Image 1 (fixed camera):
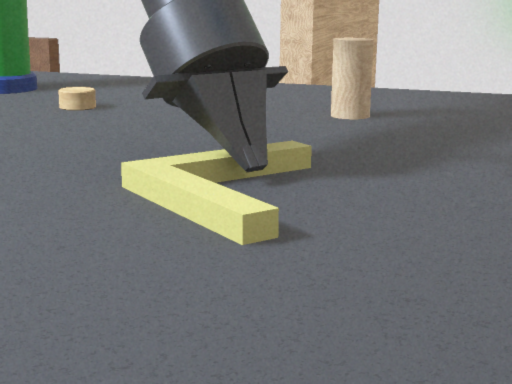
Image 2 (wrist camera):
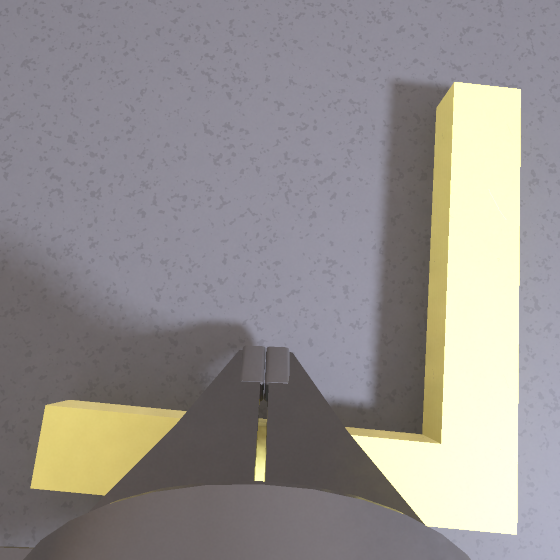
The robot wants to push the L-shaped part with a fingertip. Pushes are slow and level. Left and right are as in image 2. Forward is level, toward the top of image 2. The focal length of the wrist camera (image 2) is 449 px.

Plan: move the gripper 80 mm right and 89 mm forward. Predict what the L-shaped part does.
It slides, and turns clockwise by about 10° (seen from above).
